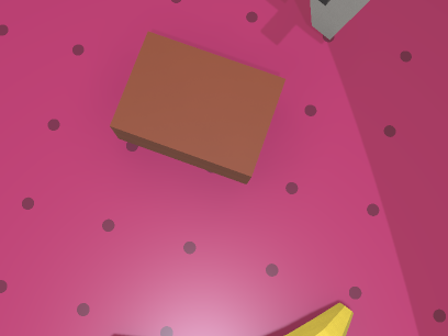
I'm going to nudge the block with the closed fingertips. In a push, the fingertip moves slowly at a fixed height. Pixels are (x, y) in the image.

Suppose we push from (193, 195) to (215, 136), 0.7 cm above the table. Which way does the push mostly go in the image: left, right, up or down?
up

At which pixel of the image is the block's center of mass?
(198, 110)

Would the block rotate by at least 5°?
Yes.
